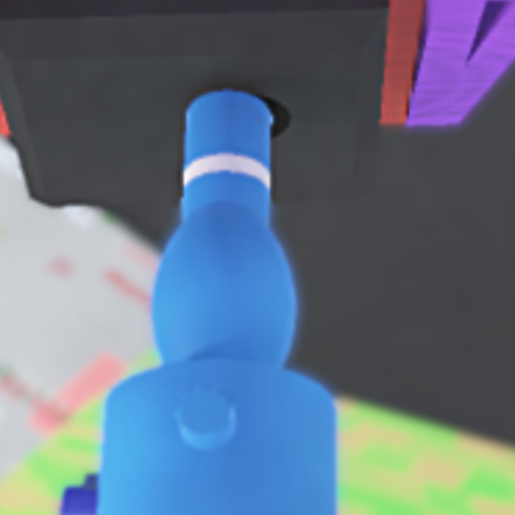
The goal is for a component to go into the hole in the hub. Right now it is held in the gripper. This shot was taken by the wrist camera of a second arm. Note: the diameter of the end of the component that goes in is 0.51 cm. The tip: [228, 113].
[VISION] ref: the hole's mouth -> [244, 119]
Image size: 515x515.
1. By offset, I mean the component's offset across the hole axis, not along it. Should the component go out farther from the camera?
Yes
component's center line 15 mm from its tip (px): [222, 334]
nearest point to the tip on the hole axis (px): [244, 137]
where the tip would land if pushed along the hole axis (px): [228, 95]
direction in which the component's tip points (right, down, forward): [0.01, -0.87, 0.50]

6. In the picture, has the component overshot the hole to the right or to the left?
It has overshot to the left.

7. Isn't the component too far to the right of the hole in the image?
No

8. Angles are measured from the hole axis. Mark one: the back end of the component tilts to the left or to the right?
left

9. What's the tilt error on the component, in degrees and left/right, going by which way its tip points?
2° right
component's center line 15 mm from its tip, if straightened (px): [231, 337]
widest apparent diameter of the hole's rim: 93 px
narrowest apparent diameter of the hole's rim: 49 px

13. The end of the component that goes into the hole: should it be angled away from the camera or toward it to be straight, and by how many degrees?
Toward the camera, 2°
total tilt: 3 degrees
